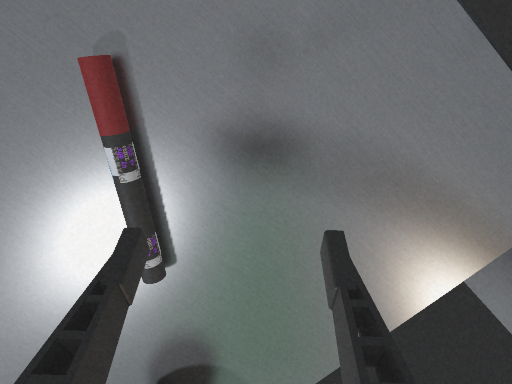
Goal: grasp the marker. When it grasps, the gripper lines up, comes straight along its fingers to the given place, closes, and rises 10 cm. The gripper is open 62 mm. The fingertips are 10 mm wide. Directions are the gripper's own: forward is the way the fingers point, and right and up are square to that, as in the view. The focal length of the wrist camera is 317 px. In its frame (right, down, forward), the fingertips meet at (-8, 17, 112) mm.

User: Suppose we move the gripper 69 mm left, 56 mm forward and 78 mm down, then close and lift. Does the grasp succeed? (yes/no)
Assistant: yes

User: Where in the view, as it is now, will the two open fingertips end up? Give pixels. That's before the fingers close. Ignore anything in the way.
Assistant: (94, 246) and (188, 247)

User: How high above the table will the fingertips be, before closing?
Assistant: 10 mm

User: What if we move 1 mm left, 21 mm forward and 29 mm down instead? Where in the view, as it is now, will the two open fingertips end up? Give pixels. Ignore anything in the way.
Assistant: (171, 244) and (304, 245)
